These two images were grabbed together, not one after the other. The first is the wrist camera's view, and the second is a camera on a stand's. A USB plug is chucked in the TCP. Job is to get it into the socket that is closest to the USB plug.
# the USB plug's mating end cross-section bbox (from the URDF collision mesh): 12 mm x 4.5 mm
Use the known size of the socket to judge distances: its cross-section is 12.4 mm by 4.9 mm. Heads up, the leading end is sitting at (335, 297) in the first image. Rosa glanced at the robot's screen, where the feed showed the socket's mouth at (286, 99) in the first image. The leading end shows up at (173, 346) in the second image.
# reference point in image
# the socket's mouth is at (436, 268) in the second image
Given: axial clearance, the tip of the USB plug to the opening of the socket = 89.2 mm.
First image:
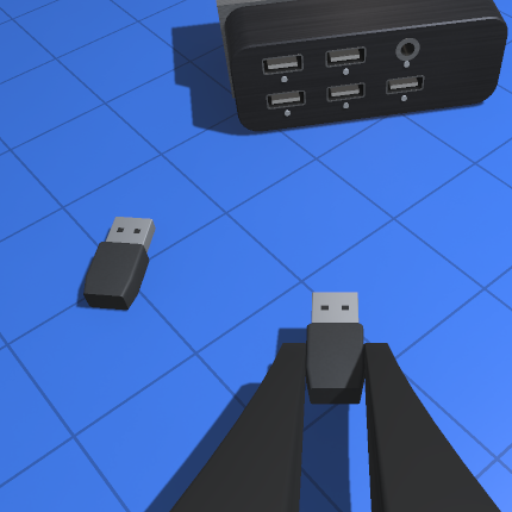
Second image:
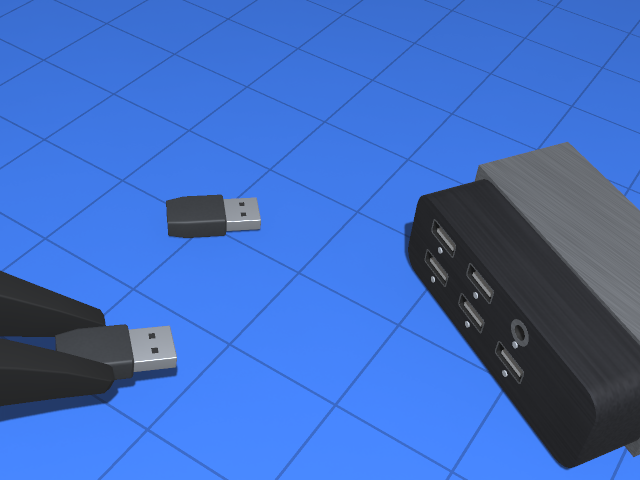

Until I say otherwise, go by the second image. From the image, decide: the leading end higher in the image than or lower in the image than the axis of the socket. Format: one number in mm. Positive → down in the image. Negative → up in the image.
-1
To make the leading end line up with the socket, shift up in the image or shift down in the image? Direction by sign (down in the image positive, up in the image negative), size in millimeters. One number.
1
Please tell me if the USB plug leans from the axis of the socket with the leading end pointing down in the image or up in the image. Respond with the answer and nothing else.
Down
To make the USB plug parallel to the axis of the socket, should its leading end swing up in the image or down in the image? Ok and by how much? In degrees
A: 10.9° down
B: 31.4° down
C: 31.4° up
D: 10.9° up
D
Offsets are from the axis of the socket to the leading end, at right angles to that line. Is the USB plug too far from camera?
No
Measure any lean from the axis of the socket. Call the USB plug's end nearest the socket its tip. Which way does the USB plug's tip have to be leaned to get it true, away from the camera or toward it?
Away
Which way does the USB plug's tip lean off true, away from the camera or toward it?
Toward
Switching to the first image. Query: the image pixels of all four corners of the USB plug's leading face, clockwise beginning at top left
(312, 291), (357, 291), (357, 303), (312, 303)
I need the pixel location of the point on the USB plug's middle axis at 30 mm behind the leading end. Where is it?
(335, 390)
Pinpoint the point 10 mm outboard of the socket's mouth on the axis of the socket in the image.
(290, 118)
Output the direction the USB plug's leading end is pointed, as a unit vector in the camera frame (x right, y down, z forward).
[0.00, -0.78, 0.63]
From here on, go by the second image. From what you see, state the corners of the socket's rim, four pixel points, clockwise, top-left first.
(427, 249), (447, 275), (444, 286), (425, 260)
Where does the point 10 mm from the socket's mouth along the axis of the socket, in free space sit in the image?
(409, 276)
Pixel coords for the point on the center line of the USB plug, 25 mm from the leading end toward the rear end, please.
(82, 355)
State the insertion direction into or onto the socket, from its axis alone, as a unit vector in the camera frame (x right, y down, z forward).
[0.90, -0.25, 0.37]
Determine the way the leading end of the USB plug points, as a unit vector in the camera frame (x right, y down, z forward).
[0.94, -0.07, 0.32]
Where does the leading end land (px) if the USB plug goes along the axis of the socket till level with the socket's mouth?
(440, 264)
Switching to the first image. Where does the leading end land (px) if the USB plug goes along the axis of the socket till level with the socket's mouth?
(289, 91)
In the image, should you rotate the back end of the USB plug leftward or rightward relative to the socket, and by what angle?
Rightward, 9.0°
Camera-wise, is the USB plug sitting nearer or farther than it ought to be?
nearer
